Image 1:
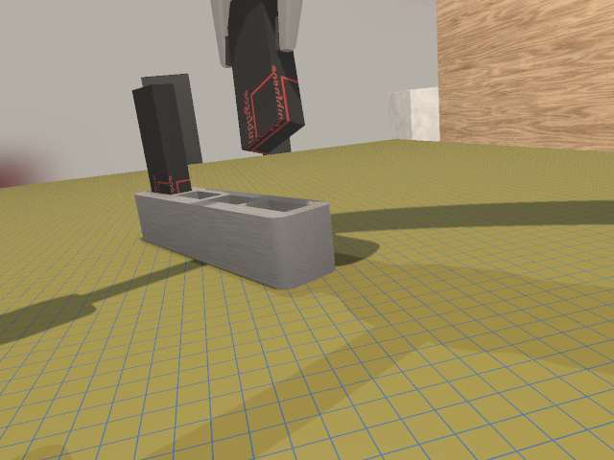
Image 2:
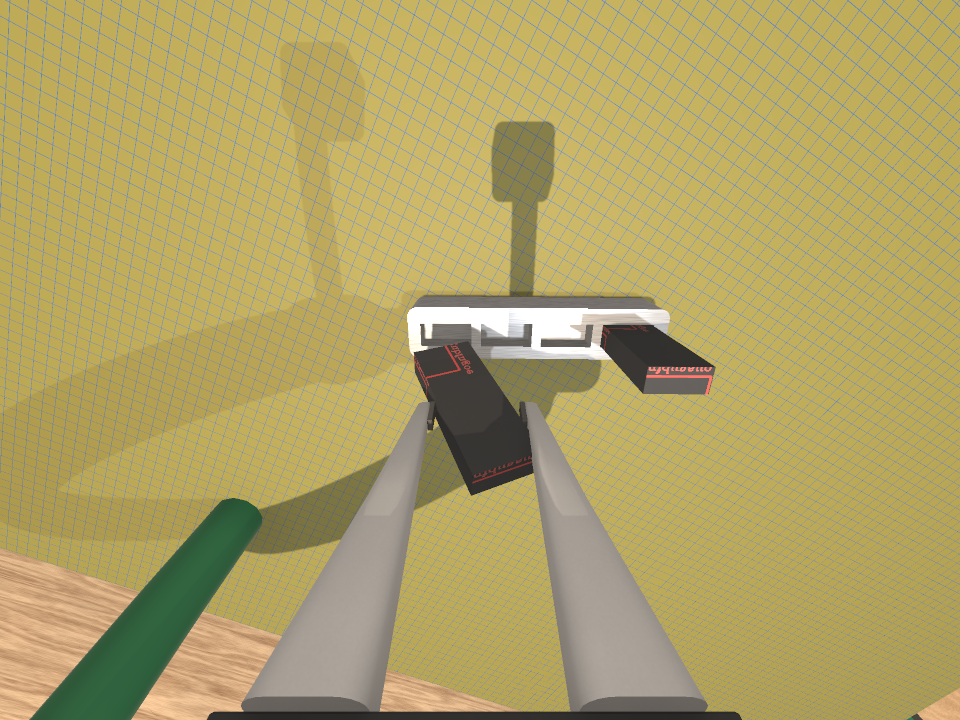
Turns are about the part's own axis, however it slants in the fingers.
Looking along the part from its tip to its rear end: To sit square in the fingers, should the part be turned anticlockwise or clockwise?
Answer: Clockwise
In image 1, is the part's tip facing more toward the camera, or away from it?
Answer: Toward
